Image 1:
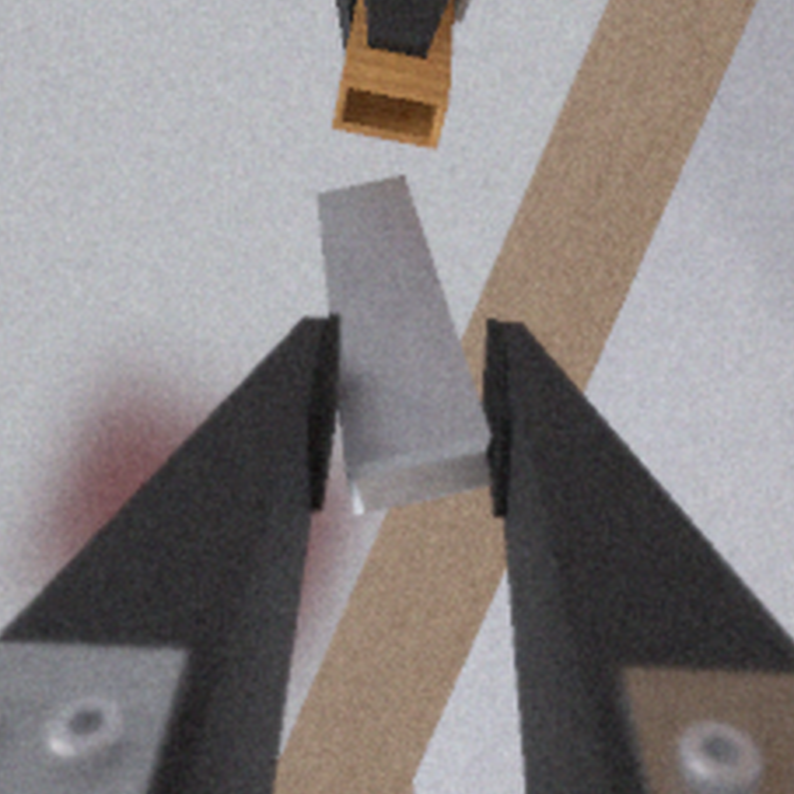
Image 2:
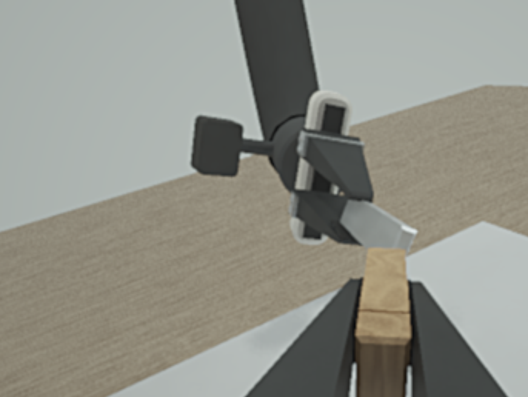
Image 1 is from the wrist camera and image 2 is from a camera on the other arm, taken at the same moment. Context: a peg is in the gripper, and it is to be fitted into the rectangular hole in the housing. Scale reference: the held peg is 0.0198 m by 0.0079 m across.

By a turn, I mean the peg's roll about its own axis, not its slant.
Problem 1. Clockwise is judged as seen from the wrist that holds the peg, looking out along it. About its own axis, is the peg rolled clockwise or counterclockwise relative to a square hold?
Counterclockwise
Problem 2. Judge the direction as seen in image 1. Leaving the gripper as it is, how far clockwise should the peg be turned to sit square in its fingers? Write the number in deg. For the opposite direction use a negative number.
12
